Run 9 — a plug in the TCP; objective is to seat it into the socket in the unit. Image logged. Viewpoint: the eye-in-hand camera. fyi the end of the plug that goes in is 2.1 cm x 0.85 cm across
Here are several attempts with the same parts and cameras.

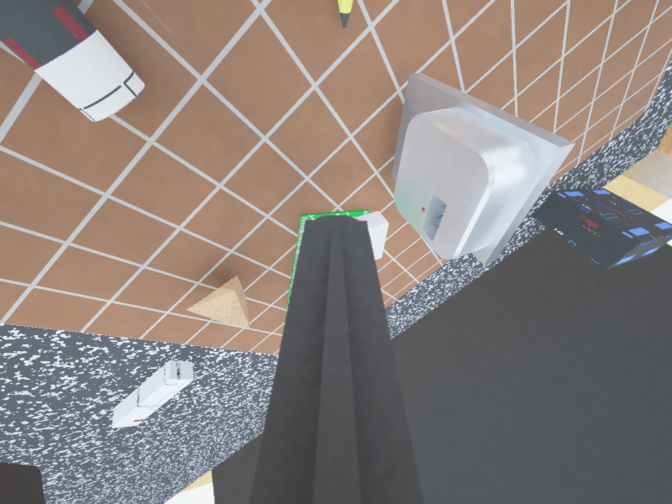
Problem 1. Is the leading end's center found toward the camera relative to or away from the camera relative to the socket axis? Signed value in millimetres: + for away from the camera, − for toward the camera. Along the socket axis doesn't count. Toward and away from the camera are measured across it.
0
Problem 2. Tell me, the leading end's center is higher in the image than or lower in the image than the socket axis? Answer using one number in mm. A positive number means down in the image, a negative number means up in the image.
0
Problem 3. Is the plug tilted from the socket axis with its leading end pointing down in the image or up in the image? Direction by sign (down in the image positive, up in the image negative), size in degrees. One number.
0
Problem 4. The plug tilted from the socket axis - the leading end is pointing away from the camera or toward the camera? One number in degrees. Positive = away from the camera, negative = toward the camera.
0
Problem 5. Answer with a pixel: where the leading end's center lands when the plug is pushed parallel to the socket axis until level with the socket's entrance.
(433, 218)

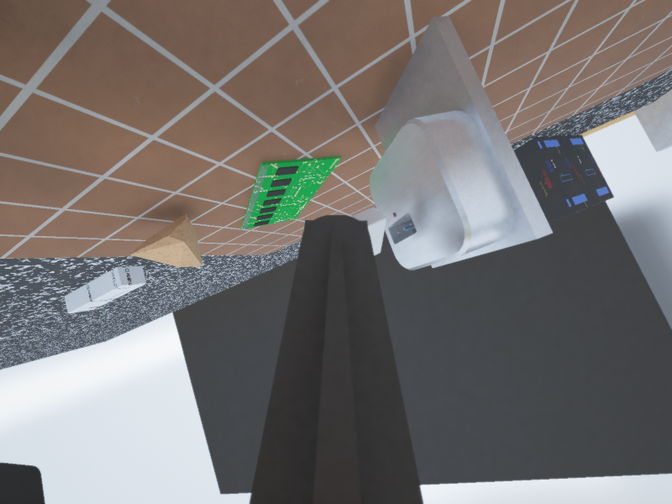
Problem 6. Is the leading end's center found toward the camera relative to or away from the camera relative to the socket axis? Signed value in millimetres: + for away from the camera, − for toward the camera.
0
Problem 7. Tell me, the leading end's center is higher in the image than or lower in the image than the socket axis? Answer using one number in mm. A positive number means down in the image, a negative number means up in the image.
-3
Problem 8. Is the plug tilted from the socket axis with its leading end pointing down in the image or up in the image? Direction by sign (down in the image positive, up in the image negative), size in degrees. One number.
-7
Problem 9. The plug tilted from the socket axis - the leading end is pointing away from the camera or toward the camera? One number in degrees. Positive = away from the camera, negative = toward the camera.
5
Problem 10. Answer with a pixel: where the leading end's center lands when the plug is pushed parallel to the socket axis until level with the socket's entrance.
(399, 224)

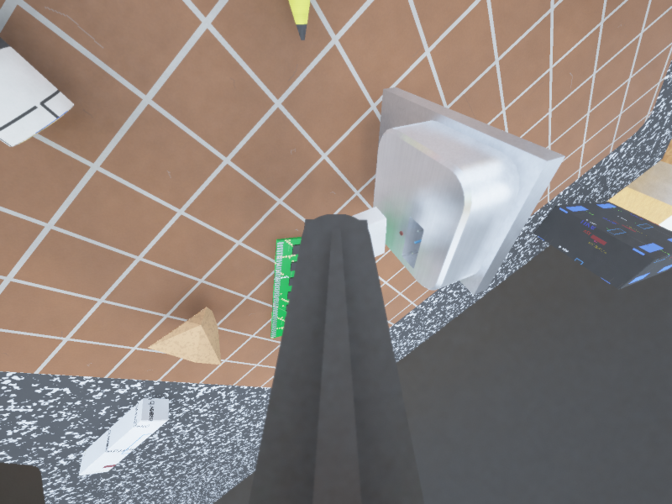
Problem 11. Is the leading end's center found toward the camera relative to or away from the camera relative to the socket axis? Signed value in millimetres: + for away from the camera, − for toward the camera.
7
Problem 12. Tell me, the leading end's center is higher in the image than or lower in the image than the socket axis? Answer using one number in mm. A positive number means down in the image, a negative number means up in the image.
-9
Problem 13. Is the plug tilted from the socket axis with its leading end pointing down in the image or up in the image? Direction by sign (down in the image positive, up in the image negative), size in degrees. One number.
-5
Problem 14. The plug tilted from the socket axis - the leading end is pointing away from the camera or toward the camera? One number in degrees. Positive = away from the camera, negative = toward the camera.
-5
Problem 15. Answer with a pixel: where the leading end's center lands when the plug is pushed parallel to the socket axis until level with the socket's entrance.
(396, 225)

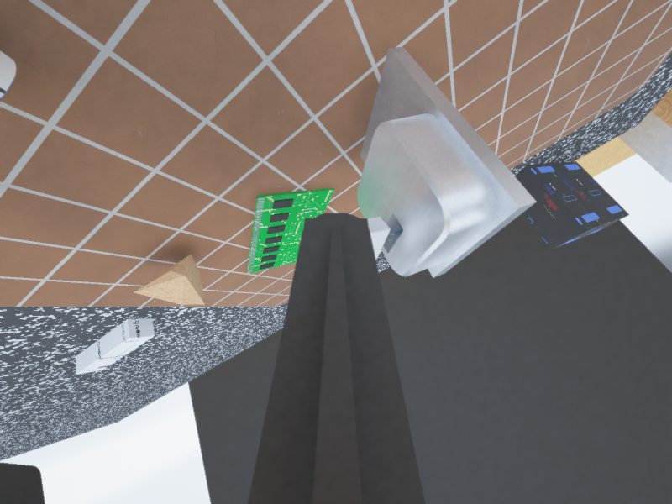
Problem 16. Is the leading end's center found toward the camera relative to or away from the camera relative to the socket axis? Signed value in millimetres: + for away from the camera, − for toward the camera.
2
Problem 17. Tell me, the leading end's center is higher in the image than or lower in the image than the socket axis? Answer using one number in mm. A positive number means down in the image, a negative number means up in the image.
1
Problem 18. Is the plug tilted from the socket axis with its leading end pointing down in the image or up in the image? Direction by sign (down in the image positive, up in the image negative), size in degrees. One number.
5
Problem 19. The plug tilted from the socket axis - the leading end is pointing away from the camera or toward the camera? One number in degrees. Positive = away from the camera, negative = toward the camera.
11
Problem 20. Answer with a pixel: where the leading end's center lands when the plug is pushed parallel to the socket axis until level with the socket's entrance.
(388, 236)

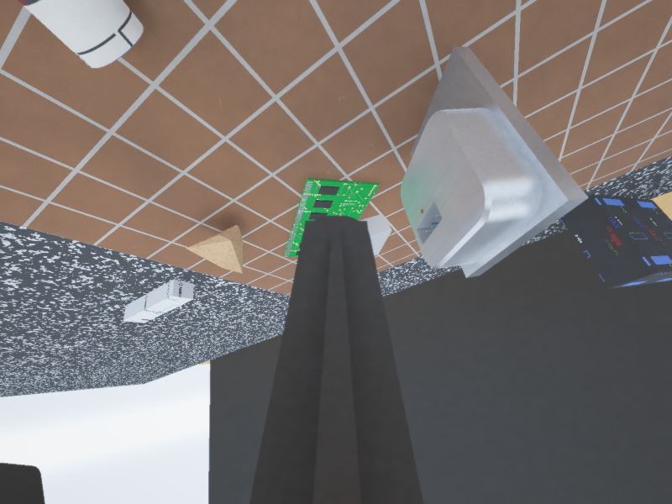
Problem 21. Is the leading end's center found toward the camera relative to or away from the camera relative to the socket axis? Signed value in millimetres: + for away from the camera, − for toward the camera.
-1
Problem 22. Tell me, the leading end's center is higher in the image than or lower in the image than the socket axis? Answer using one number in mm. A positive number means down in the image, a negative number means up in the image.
2
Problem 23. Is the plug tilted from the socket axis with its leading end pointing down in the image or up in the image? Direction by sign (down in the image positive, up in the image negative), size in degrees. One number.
-9
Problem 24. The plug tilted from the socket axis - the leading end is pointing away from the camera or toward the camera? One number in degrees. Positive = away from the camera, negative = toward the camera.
7
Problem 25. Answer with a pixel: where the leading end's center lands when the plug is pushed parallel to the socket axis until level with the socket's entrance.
(429, 228)

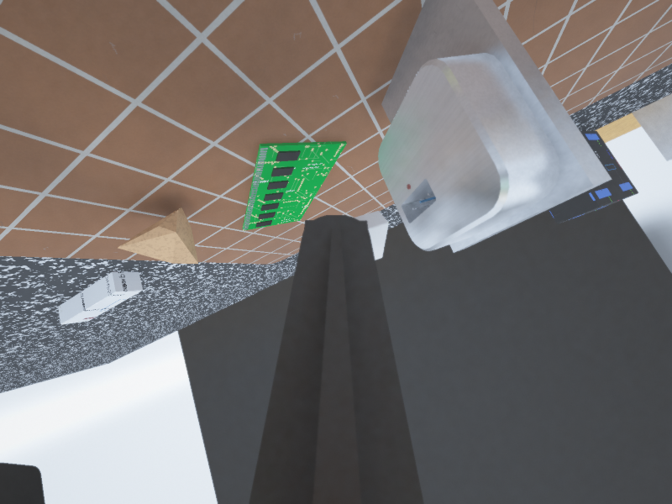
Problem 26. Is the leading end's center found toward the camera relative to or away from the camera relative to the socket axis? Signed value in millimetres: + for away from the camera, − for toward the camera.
14
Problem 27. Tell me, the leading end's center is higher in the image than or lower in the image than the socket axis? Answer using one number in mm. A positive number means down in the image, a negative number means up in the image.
8
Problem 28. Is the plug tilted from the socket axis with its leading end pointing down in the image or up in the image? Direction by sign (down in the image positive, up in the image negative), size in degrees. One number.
0
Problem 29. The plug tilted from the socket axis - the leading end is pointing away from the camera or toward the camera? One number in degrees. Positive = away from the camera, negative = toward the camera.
-1
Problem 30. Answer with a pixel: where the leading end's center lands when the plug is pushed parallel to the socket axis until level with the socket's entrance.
(403, 227)

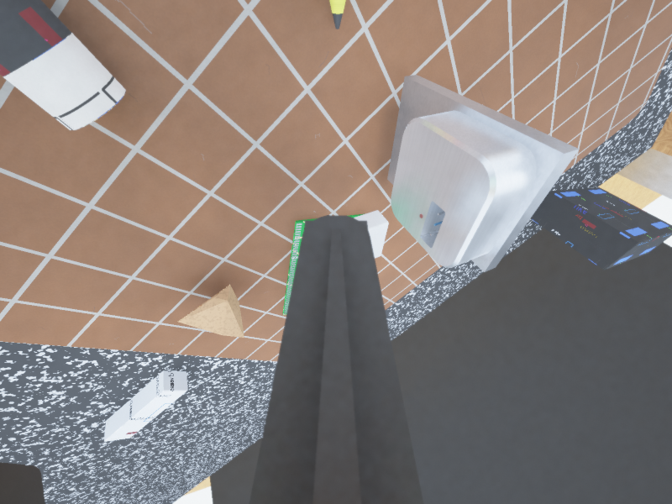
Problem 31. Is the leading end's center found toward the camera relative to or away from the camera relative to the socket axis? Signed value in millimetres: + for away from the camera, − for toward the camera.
4
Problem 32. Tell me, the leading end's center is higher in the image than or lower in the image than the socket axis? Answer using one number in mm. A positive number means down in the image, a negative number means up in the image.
-4
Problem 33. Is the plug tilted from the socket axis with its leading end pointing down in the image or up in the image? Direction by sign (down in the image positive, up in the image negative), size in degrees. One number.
-1
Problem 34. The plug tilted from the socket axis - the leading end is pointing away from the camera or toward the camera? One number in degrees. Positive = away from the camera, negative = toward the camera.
1
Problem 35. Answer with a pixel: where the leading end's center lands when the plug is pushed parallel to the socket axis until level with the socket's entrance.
(424, 219)

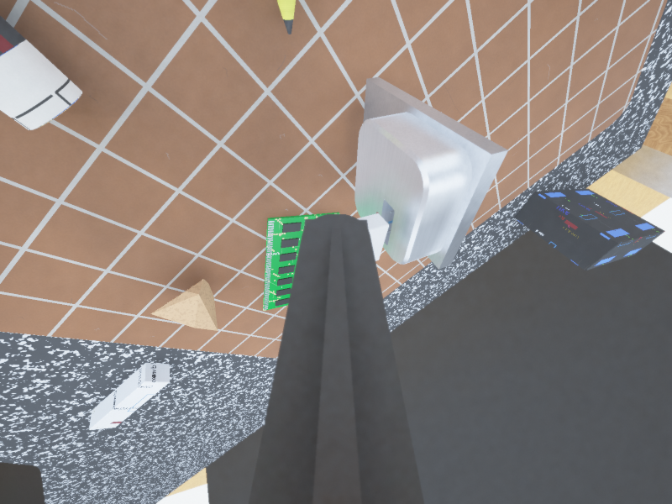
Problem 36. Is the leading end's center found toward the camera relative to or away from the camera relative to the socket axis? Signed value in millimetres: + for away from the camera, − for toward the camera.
-4
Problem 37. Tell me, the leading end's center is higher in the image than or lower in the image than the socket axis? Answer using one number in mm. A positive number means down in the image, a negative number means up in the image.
5
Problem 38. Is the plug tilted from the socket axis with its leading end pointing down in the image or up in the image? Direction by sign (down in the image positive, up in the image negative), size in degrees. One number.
2
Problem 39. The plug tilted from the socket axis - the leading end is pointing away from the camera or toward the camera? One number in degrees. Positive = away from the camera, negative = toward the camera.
6
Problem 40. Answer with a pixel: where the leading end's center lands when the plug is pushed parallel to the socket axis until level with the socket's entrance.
(393, 232)
